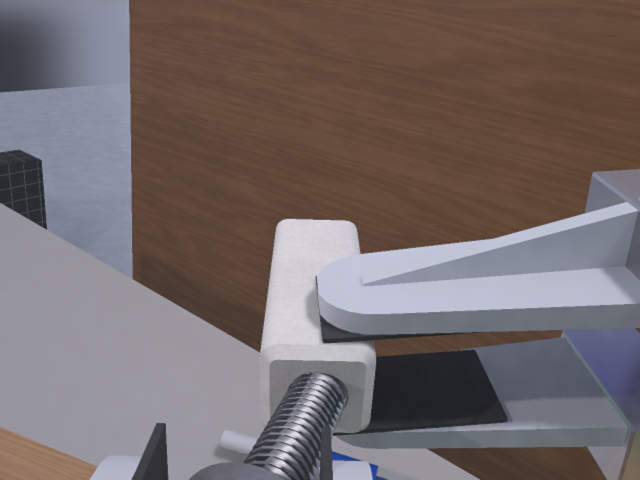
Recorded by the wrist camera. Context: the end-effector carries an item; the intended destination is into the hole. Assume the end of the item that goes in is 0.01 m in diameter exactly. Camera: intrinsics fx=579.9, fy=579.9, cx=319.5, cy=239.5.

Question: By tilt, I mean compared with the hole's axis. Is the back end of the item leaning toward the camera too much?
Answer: Yes
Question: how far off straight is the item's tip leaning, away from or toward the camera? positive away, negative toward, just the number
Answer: +12°
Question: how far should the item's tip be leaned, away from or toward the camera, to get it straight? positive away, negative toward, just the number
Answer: -12°
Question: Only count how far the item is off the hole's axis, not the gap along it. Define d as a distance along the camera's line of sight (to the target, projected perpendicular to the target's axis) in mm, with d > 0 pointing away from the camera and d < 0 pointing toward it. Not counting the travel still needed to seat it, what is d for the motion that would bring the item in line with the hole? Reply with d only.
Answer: 1.6
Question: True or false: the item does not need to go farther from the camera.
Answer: False
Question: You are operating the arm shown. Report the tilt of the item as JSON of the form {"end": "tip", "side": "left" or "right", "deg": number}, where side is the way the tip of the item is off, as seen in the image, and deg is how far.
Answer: {"end": "tip", "side": "right", "deg": 16}
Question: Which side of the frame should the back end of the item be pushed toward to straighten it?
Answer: Right
